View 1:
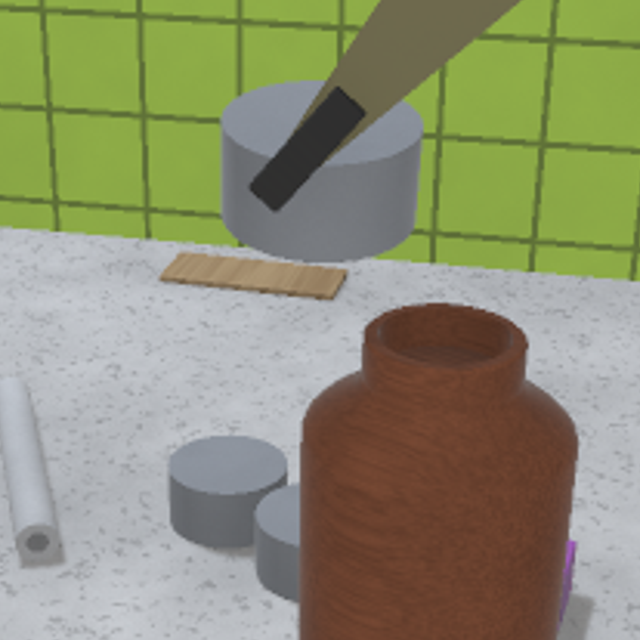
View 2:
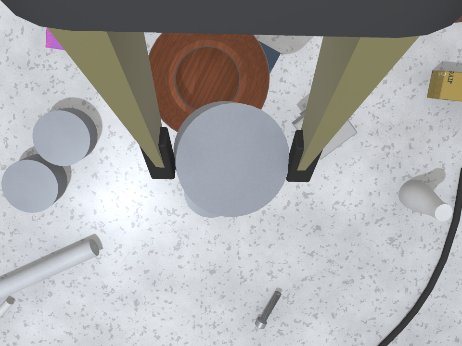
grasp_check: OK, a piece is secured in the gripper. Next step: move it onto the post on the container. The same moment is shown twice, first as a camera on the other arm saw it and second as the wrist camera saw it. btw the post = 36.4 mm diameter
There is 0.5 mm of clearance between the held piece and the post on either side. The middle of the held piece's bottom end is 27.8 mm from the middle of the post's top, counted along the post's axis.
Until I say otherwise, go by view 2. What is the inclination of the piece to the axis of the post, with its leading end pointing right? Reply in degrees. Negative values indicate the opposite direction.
-7
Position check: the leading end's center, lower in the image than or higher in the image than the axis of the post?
lower
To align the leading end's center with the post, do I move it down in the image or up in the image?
up
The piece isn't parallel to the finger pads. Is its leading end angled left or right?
left
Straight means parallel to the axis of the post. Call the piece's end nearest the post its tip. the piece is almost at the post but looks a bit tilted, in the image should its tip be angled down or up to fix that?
its tip should be angled up.
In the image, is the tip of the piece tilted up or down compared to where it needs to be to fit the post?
down
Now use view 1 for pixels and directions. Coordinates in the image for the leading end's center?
(318, 215)
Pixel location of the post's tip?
(445, 335)
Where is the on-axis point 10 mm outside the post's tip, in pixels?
(448, 293)
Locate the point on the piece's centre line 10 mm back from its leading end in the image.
(320, 172)
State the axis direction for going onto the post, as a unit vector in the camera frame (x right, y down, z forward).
[-0.01, 0.88, 0.47]
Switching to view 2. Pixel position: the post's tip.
(207, 80)
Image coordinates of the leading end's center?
(224, 152)
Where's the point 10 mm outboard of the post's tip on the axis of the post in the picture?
(207, 80)
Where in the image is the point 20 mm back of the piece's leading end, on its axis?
(233, 160)
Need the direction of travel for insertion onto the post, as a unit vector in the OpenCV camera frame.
[-0.05, -0.23, 0.97]
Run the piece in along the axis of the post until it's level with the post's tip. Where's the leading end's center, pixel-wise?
(222, 141)
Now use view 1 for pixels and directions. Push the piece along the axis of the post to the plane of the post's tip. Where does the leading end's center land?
(316, 336)
